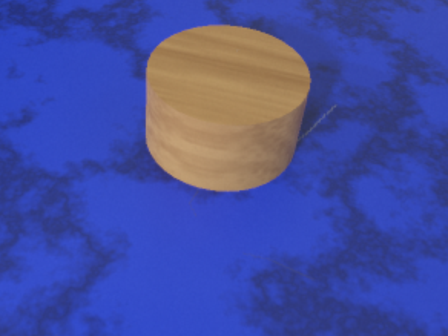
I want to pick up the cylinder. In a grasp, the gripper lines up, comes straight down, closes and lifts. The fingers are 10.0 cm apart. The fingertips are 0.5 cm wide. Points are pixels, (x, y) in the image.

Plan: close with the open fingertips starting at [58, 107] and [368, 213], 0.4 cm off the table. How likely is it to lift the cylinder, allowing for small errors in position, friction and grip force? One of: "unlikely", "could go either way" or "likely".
could go either way
